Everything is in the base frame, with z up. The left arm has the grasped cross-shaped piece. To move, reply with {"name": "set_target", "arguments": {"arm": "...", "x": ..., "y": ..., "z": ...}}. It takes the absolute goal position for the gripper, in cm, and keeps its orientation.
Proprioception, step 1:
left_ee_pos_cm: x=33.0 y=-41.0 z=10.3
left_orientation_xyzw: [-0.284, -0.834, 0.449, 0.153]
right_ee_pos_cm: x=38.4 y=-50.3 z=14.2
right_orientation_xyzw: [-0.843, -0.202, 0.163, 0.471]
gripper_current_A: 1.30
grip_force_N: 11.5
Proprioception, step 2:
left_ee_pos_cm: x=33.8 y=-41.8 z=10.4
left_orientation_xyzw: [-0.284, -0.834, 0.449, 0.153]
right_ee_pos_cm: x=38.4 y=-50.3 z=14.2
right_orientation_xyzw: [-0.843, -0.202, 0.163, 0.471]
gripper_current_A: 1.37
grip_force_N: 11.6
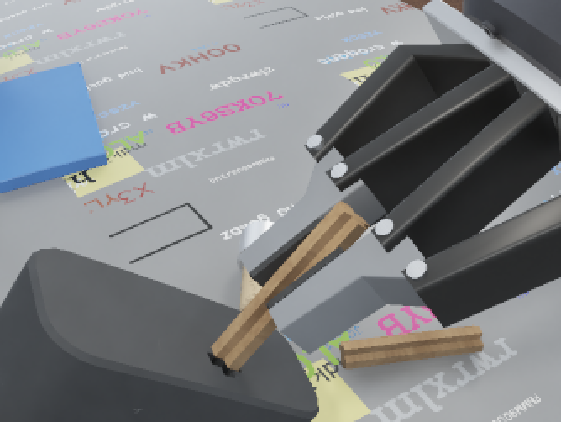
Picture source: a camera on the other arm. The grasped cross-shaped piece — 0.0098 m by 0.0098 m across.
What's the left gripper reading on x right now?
33.8 cm
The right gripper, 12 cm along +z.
{"name": "set_target", "arguments": {"arm": "right", "x": 38.4, "y": -50.3, "z": 26.2}}
